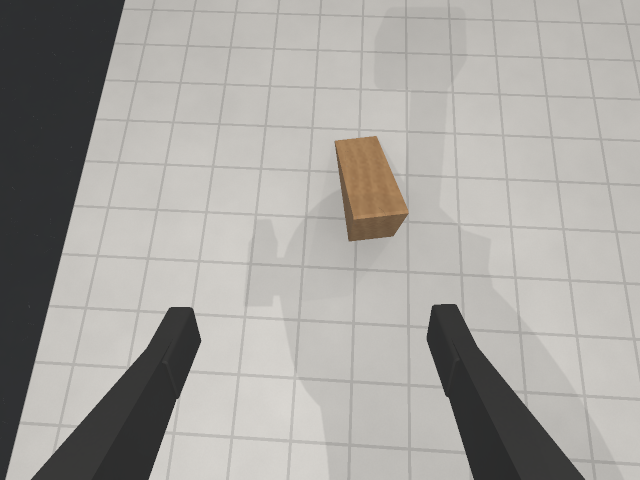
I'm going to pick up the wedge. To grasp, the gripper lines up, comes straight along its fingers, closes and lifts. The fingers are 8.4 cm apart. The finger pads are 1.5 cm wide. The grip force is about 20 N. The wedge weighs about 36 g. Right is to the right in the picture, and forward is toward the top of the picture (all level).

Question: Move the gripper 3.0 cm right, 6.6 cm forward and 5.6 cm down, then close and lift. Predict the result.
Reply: It's held firmly, and lifts cleanly.

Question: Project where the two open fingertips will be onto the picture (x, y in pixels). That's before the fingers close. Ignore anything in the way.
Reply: (296, 206) and (446, 204)
